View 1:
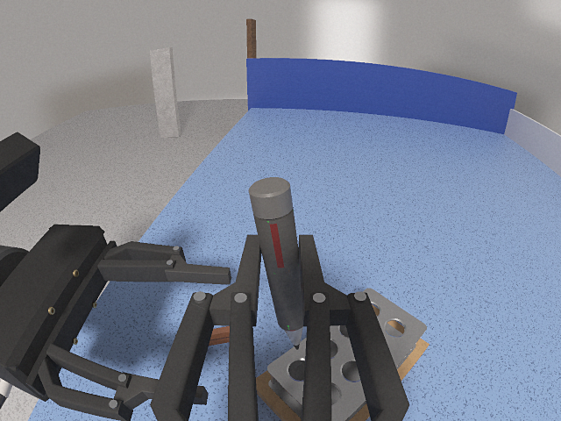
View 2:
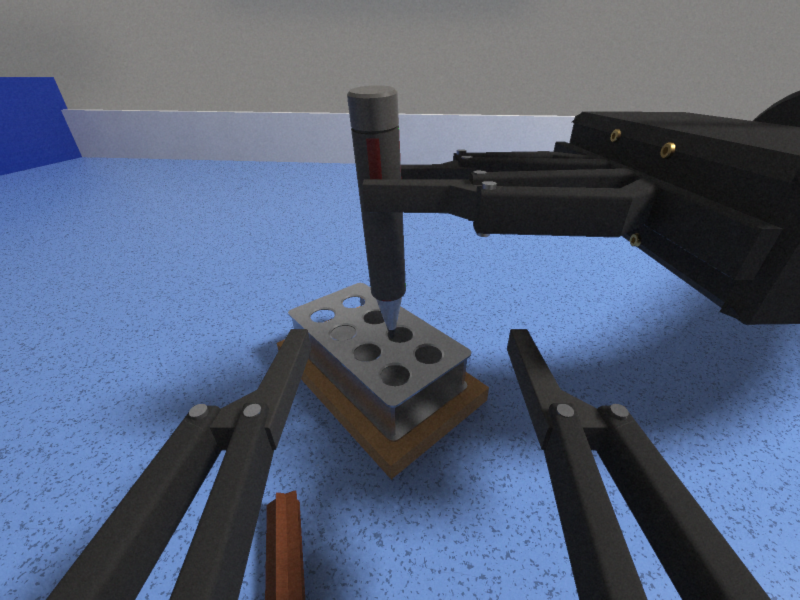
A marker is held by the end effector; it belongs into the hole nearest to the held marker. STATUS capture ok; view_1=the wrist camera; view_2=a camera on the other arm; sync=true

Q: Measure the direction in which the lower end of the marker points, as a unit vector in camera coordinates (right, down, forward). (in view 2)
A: [0.03, 0.77, 0.64]

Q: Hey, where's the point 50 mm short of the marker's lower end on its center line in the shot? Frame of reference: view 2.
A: (386, 260)

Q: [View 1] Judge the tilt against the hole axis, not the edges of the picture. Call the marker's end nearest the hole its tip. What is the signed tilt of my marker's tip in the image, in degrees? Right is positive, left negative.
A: 8°

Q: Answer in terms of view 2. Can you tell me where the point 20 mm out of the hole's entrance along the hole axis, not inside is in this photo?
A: (394, 347)

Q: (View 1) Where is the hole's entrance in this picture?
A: (300, 369)

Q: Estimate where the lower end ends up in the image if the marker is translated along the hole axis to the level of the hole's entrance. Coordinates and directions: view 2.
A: (393, 378)

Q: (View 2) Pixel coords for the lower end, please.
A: (392, 337)

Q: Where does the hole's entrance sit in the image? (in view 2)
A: (395, 373)

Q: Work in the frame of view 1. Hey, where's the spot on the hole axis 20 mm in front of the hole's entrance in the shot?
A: (302, 357)

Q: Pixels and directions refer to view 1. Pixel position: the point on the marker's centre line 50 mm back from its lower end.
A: (288, 299)

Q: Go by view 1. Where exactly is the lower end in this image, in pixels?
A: (297, 348)

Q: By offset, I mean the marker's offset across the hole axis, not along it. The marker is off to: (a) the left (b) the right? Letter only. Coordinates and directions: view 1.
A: a

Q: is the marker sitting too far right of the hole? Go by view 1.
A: no

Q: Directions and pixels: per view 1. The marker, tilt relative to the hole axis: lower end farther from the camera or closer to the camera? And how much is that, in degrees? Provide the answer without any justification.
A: closer, 1 deg

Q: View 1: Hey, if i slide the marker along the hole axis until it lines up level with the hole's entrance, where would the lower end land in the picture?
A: (295, 368)

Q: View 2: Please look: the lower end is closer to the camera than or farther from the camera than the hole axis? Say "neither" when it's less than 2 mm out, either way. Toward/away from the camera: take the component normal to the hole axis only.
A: closer

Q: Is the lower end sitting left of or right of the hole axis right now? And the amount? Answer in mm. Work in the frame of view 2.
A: left, 1 mm

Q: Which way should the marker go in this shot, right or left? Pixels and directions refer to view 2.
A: It should go right.
